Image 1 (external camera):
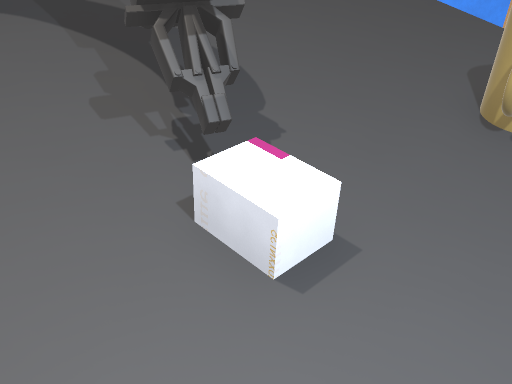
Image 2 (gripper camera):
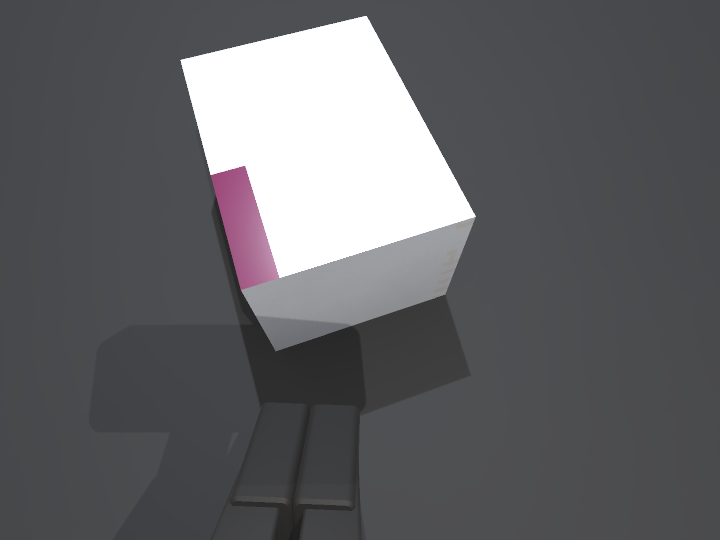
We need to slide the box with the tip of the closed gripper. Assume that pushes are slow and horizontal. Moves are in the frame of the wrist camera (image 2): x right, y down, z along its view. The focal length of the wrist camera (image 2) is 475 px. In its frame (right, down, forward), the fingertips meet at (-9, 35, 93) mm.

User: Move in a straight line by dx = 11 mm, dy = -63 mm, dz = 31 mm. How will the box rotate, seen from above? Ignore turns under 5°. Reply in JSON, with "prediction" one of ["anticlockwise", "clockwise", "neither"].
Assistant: {"prediction": "anticlockwise"}
